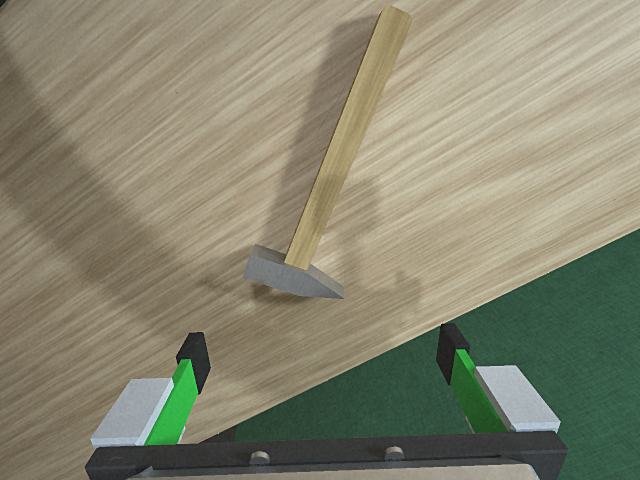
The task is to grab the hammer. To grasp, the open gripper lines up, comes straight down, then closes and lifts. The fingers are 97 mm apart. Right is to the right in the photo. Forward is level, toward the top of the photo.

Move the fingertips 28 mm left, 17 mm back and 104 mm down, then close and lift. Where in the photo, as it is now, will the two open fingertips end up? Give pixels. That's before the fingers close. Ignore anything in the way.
(217, 272) and (347, 267)

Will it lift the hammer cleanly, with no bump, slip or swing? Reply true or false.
false
